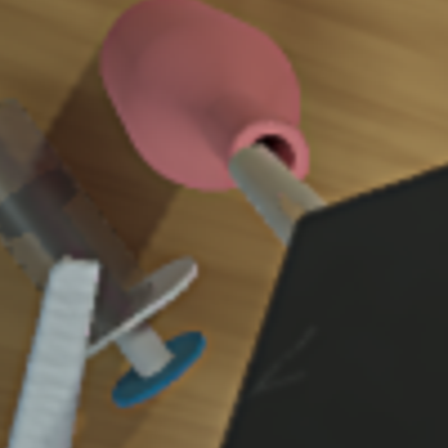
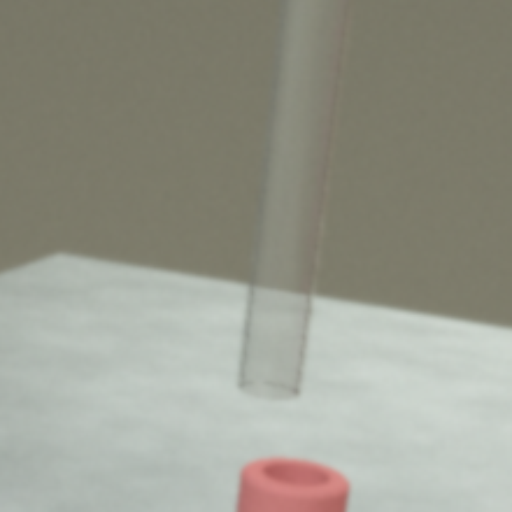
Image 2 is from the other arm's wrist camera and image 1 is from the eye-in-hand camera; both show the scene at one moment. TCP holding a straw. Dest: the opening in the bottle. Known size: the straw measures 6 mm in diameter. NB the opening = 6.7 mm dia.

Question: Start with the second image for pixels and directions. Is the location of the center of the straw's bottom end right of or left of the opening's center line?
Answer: Left
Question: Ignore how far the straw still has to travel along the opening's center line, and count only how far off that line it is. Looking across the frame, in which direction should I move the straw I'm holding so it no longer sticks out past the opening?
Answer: To the right.
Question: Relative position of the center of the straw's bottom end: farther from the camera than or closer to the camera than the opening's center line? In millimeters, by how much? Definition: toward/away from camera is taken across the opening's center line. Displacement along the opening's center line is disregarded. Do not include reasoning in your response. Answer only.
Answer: 0.4 mm closer
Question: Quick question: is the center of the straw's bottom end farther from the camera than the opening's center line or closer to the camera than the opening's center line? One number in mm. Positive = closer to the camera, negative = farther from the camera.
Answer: 0.4
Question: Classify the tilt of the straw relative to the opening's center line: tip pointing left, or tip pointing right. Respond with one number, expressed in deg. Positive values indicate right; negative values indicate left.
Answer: 0
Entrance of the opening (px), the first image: [270, 158]
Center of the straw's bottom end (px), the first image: [252, 167]
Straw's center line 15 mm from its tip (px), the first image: [272, 188]
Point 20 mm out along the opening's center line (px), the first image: [298, 185]
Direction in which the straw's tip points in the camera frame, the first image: [-0.31, -0.17, 0.93]
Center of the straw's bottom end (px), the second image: [269, 391]
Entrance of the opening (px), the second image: [296, 474]
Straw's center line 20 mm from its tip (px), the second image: [295, 172]
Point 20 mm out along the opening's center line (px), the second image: [323, 267]
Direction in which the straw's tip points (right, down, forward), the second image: [-0.13, 0.91, 0.38]
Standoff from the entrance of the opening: 8.0 mm
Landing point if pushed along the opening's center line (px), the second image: [259, 470]
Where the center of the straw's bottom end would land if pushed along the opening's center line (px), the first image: [243, 157]
